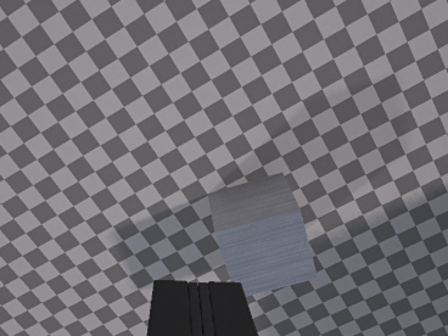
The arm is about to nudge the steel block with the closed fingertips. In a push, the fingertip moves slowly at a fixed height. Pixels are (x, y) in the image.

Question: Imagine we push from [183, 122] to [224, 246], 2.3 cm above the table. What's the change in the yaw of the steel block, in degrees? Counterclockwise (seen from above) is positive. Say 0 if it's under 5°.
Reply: 44
